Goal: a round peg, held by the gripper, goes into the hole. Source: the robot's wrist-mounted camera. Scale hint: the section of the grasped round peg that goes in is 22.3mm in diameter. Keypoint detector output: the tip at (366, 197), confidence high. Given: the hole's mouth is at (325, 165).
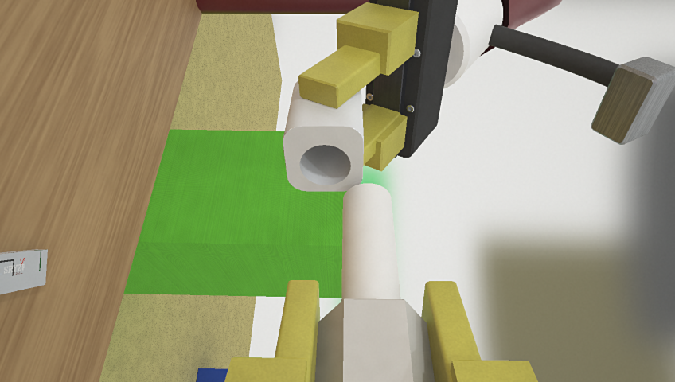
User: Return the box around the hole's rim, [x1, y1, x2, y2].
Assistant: [299, 145, 350, 185]
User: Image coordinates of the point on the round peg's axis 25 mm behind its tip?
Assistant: (368, 239)
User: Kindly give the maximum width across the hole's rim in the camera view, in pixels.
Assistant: 51
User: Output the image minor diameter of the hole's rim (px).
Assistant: 40
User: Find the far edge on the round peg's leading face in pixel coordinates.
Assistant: (366, 210)
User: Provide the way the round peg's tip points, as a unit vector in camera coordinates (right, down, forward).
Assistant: [0.02, -0.72, 0.69]
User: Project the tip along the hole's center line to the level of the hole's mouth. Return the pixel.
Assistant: (366, 195)
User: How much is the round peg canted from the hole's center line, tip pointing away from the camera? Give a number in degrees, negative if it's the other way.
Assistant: -5
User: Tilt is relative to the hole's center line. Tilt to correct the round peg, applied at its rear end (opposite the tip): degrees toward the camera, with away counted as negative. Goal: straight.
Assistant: 5°
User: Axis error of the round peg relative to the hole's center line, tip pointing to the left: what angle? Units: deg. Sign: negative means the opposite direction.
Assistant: 0
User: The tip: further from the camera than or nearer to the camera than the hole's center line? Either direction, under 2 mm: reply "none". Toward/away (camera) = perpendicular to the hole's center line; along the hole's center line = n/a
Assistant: Further
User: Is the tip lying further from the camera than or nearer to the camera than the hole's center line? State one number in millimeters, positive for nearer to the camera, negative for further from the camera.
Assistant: -17.7
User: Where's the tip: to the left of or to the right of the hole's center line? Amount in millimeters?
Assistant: 19.0 mm right
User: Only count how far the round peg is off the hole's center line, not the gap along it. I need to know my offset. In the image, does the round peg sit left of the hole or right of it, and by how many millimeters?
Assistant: Right of it, 19.0 mm
